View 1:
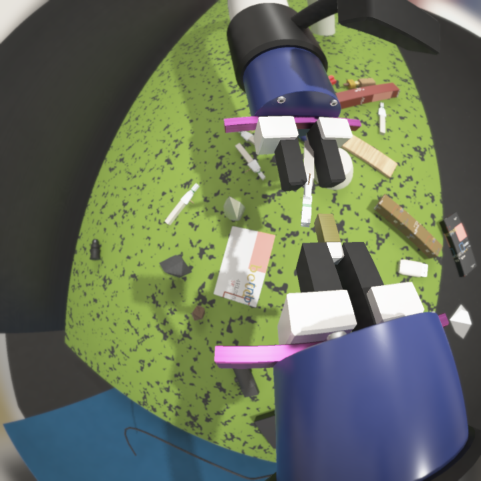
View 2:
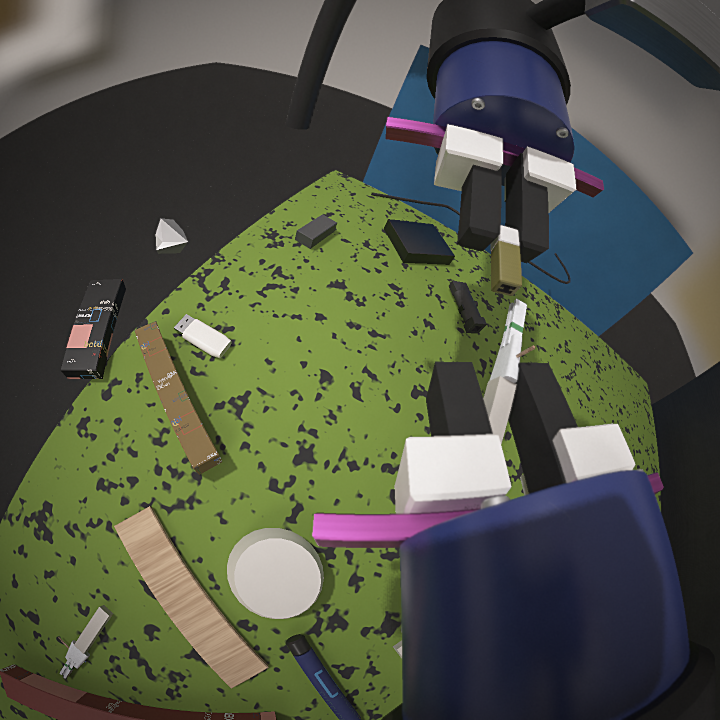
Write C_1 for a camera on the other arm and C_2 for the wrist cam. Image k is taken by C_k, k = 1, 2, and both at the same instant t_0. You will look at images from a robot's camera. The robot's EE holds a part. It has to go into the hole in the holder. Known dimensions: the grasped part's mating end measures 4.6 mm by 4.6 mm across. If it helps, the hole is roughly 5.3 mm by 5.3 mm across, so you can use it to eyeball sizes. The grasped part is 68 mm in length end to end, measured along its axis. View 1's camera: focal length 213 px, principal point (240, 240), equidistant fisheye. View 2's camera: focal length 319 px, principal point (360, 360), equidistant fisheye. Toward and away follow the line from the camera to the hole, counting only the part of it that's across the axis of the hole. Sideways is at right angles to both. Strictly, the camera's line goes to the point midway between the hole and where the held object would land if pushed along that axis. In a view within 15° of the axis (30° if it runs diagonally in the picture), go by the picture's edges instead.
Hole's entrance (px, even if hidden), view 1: (323, 218)
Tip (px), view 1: (305, 224)
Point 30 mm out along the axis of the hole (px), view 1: (311, 177)
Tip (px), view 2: (518, 304)
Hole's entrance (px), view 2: (506, 289)
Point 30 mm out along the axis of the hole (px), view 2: (504, 377)
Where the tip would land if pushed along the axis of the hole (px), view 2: (518, 302)
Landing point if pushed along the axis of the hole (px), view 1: (305, 226)
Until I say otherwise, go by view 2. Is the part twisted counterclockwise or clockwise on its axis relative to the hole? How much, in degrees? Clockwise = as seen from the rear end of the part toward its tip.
Can't tell exactly from this view: probably between 14° clockwise and 16° counterclockwise. A closer look or another angle would help.
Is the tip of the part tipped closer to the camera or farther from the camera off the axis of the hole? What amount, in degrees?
Farther, 11°
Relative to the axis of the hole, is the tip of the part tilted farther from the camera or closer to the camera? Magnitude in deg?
Farther, 11°
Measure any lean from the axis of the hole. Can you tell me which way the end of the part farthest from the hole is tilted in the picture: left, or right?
Left
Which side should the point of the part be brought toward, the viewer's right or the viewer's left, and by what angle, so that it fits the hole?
The viewer's left, 9°
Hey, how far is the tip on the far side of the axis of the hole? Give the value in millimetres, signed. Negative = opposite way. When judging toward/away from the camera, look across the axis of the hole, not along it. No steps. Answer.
9.4
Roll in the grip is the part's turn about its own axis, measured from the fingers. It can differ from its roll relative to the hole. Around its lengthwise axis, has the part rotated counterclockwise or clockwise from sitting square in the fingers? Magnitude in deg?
Unclear from this view: somewhere between 31° clockwise and 1° clockwise. A closer look or another angle would help.
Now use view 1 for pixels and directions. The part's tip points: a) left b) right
a
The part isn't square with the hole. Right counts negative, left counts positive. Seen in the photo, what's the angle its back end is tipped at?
-14°
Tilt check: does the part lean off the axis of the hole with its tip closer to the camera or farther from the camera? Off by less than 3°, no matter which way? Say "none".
none
